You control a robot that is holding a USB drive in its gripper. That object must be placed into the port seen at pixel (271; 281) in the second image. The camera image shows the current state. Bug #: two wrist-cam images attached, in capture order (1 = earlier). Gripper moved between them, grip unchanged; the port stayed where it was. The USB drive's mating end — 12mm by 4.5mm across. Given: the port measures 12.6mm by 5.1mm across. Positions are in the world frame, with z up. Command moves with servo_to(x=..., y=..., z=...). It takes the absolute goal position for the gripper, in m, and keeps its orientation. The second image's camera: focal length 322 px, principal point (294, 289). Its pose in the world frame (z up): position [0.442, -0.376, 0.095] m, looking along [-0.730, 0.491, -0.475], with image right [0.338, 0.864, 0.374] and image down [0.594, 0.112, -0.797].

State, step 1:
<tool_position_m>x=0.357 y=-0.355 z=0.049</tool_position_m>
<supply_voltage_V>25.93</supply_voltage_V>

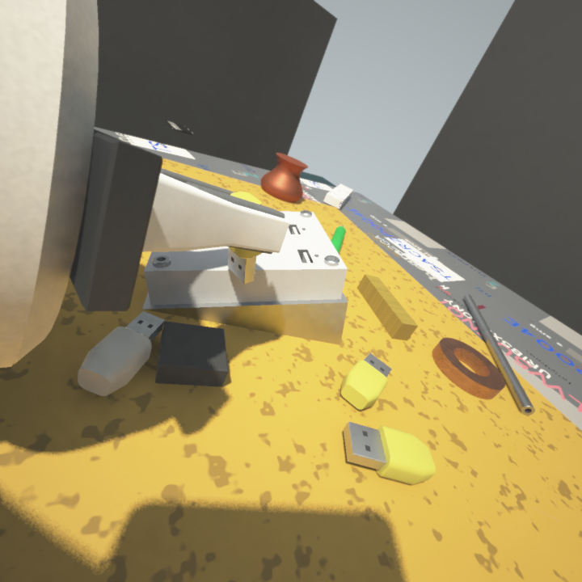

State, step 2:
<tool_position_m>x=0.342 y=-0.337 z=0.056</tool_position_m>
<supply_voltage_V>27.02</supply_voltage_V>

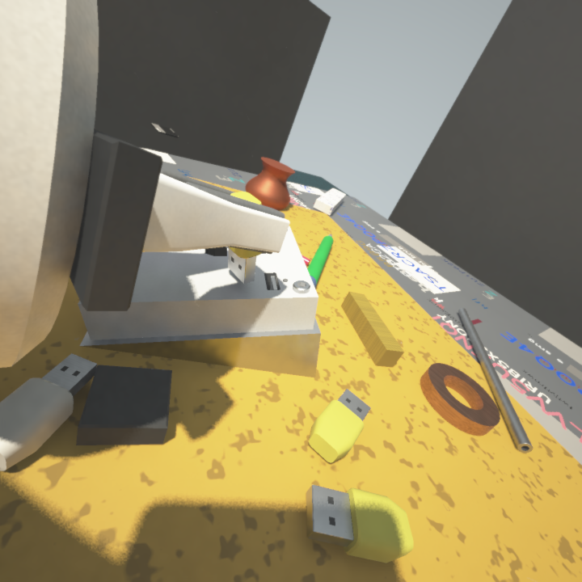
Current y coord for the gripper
-0.337

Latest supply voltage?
27.02 V

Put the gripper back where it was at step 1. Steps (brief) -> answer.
Now at x=0.342 y=-0.337 z=0.056
Move by x=0.015 y=-0.018 z=-0.007
x: 0.342 + 0.015 = 0.357
y: -0.337 - 0.018 = -0.355
z: 0.056 - 0.007 = 0.049
Final answer: servo_to(x=0.357, y=-0.355, z=0.049)
